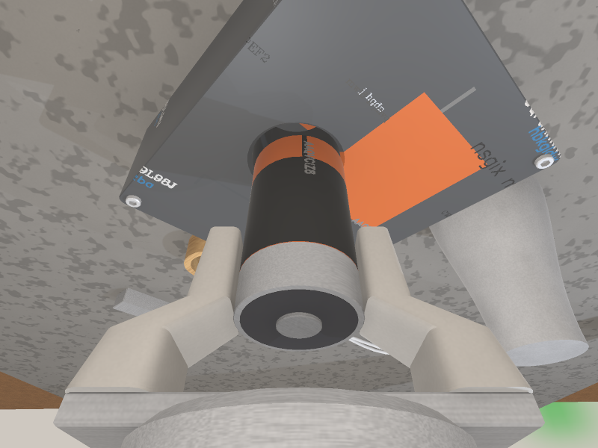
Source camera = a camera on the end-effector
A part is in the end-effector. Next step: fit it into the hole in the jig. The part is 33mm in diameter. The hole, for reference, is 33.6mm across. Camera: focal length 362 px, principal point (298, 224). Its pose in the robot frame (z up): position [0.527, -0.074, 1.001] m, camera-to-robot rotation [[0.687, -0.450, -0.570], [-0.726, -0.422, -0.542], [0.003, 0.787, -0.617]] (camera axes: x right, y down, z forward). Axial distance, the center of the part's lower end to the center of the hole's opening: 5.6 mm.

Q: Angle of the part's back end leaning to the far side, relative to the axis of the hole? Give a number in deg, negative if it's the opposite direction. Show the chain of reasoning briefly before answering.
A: If it were straight, the part would be seen about 44° from end-on
It's seen about 38° from end-on
Its back end leans 44 - 38 = 6° to the near side, so its leading end points to the far side
=> -6

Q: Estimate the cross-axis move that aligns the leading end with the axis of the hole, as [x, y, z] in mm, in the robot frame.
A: [-0.6, 1.0, 0.0]

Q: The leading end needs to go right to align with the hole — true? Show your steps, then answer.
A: Leading end at (299, 173), hole at (296, 162)
Gap along the axis ≈ 5.6 mm
Pushed straight in, it lands at (298, 163)
Its miss has a component of 2.9 px right
Scale that way ≈ 2.64 px/mm
Offset = 2.9 / 2.64 = 1.1 mm
=> No

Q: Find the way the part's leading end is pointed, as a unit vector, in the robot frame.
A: [-0.08, -0.08, -0.99]

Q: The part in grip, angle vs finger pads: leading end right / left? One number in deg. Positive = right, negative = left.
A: 0
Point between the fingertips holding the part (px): (299, 251)
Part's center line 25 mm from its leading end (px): (299, 221)
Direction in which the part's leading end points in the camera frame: [0.00, -0.72, 0.70]
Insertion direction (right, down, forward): [0.00, -0.79, 0.62]
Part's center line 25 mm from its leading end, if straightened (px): (299, 227)
